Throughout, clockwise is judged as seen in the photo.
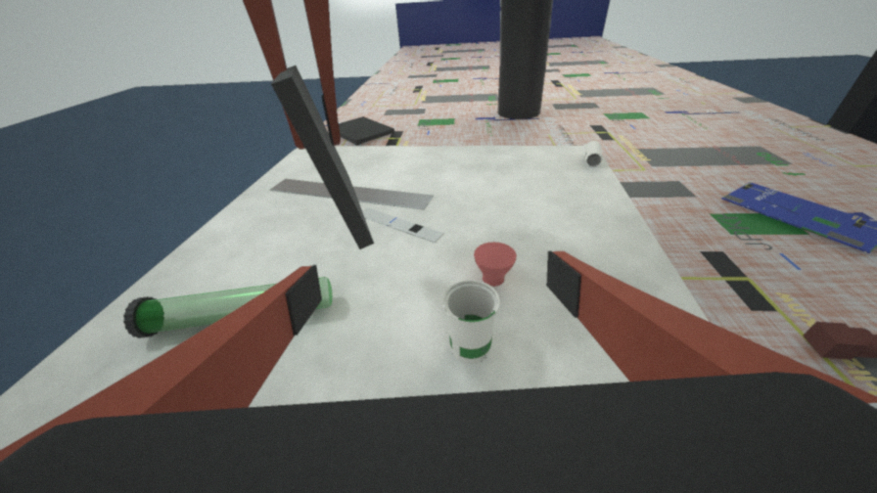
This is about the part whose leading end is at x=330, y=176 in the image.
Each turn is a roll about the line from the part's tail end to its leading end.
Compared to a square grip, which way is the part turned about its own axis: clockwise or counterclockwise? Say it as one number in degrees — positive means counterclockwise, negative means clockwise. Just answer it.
15
